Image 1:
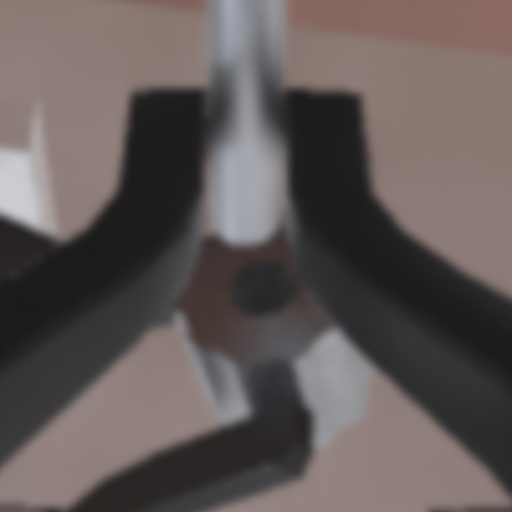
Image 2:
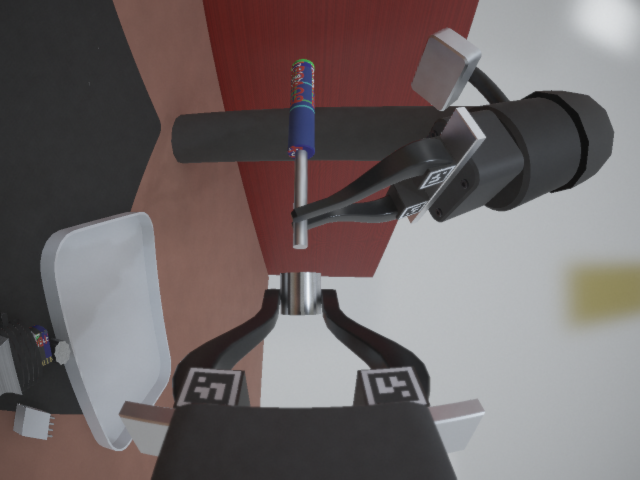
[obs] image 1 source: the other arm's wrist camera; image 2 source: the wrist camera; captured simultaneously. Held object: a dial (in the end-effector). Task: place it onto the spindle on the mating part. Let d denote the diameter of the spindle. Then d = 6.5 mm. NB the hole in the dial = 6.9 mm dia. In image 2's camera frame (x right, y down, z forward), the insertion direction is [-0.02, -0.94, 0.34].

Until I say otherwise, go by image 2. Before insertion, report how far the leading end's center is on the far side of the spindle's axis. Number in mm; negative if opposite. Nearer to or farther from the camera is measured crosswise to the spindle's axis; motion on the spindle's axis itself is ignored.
2
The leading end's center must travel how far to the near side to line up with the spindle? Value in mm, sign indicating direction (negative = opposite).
2
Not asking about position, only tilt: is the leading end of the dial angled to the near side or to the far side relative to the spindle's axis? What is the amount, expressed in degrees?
Near side, 10 degrees
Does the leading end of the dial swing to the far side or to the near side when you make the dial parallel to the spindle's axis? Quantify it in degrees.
Far side, 10 degrees
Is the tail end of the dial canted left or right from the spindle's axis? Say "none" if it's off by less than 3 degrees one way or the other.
none
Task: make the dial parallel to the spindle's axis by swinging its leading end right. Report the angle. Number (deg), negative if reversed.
1
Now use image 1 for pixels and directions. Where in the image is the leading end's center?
[263, 287]
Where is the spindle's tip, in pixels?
[245, 216]
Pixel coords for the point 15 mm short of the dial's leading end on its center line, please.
[286, 364]
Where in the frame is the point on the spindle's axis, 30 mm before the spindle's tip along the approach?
[244, 377]
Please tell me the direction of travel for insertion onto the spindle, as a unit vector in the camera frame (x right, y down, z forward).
[0.04, -0.75, -0.67]
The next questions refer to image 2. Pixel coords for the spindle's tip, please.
[300, 246]
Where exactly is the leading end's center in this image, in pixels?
[300, 273]
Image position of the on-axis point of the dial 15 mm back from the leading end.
[300, 306]
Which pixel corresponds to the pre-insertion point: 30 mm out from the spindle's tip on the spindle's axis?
[300, 312]
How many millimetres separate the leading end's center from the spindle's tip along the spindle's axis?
12 mm
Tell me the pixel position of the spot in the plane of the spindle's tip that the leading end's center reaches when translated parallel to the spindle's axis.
[300, 248]
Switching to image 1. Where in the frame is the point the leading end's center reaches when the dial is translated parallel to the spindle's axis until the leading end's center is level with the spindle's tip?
[264, 216]
